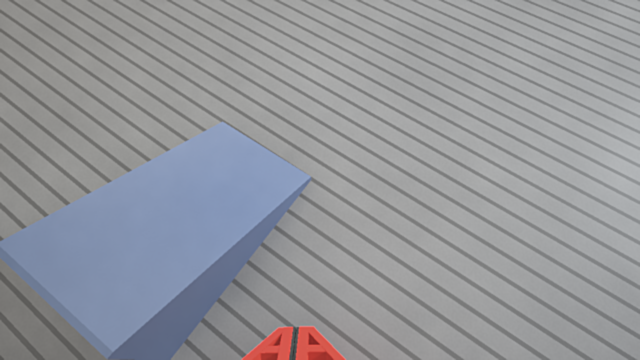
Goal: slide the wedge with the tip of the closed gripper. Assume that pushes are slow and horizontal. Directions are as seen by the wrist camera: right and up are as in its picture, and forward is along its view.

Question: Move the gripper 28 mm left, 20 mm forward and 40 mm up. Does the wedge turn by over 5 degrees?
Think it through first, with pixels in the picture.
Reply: The push goes from (296, 340) to (224, 210).
In the picture, it goes mostly up.
The center of mass is at (165, 240).
The push's line passes right of the center of mass.
Pushing up, right of the center of mass, turns it counterclockwise.
Answer: Yes

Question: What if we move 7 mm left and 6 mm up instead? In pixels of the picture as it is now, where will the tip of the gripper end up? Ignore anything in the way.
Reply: (273, 323)

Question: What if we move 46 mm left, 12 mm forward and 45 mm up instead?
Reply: (168, 196)

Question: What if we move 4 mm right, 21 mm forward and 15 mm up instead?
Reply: (311, 277)
